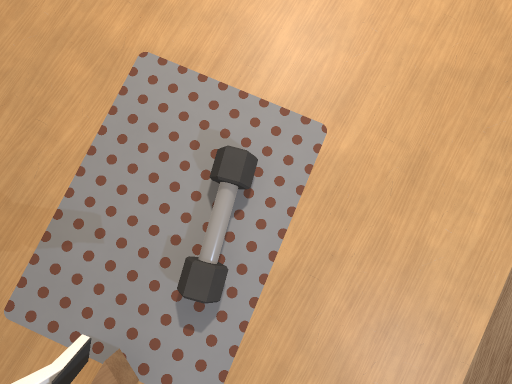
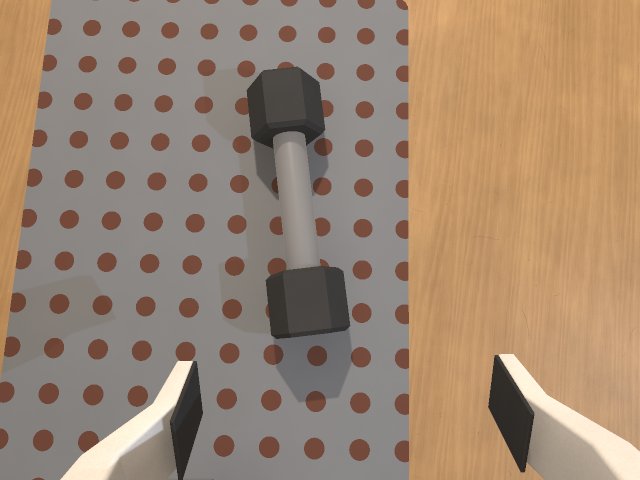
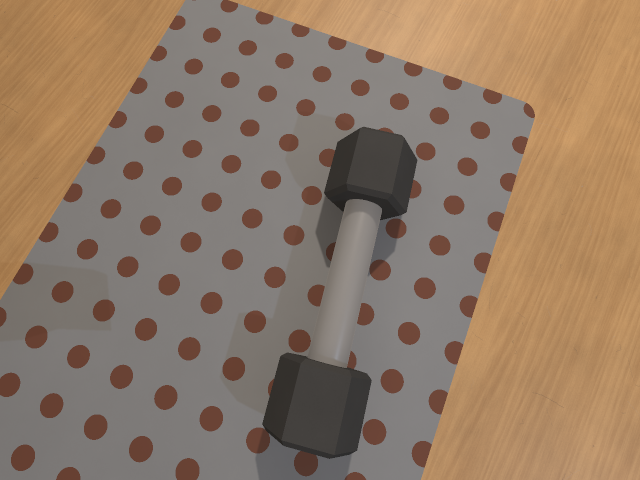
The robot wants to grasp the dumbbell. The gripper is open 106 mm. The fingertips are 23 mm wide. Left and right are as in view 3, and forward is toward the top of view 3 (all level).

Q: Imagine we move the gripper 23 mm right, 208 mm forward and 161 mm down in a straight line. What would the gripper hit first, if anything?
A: Nothing
